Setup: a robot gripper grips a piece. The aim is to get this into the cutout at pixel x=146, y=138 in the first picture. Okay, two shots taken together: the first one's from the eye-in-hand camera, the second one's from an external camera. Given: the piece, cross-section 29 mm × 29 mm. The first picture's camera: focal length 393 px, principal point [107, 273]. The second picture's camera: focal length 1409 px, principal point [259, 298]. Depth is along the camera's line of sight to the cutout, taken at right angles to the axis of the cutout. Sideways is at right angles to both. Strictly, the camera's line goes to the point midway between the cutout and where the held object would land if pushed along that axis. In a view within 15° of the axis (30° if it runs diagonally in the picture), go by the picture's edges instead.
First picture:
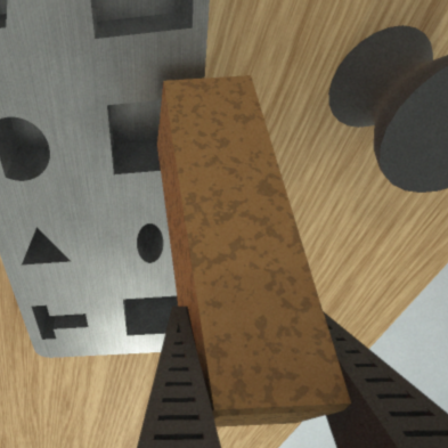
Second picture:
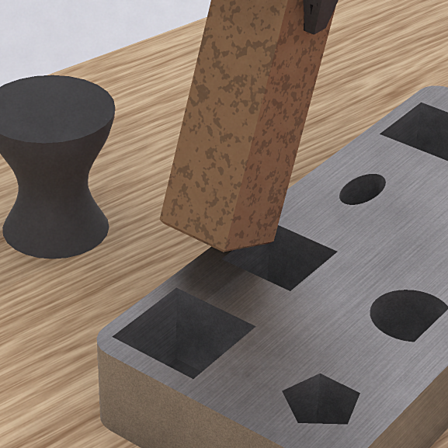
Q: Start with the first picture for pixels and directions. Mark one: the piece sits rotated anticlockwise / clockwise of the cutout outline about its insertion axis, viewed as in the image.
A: clockwise

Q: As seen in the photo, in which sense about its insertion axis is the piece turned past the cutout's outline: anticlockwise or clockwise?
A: clockwise

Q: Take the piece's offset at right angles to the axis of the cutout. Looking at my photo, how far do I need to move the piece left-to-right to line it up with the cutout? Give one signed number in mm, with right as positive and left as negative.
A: -21.7 mm

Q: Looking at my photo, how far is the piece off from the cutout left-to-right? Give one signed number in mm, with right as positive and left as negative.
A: +21.7 mm

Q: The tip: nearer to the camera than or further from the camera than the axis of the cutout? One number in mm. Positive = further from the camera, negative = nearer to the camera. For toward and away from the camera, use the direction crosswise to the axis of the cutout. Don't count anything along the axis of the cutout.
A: -5.8

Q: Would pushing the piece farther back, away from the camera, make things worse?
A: No

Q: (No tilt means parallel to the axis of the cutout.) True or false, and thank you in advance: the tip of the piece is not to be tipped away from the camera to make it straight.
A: False
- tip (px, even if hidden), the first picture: [199, 111]
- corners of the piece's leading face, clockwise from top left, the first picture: [166, 81], [245, 76], [227, 136], [160, 140]
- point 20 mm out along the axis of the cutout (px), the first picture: [150, 161]
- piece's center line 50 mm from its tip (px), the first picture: [222, 225]
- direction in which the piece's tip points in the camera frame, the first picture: [-0.04, -0.89, 0.45]
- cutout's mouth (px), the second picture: [279, 255]
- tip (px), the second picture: [216, 233]
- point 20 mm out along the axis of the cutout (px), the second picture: [282, 208]
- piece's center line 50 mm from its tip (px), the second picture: [250, 95]
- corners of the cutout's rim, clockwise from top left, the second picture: [221, 259], [270, 221], [337, 251], [290, 291]
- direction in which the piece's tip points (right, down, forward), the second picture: [-0.24, 0.91, 0.33]
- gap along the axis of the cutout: 7.1 mm
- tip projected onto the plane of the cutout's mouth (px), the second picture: [215, 250]
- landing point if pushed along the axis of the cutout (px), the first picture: [196, 104]

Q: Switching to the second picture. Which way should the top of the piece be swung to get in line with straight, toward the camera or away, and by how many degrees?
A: Toward the camera, 18.5°

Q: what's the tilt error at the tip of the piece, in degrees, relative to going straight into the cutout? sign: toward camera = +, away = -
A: +18.5°
